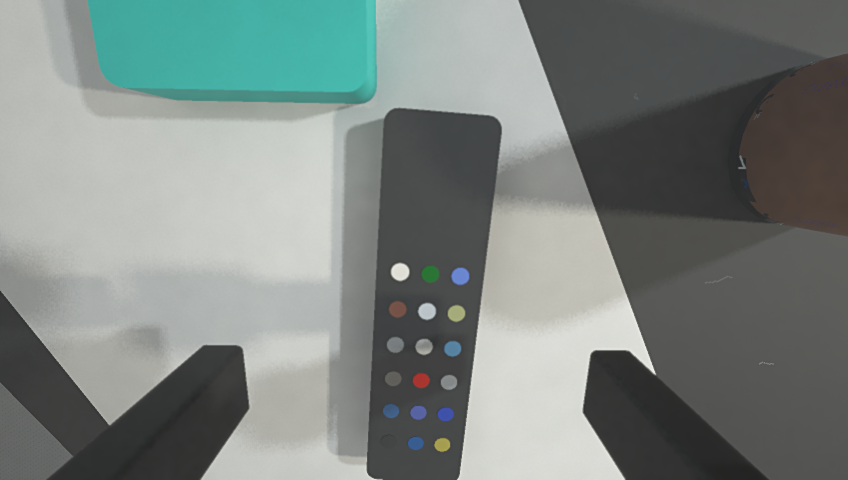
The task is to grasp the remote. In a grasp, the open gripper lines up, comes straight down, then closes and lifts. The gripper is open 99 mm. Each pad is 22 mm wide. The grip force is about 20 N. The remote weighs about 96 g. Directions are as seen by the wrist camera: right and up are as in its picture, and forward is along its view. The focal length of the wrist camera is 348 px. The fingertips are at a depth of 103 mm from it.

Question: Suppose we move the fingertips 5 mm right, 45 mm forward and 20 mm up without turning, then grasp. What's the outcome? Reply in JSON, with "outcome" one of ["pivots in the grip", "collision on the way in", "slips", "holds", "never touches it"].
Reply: {"outcome": "holds"}

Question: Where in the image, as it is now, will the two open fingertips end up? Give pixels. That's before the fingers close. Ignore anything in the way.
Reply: (314, 286) and (547, 290)

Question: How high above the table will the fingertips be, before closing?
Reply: 10 mm
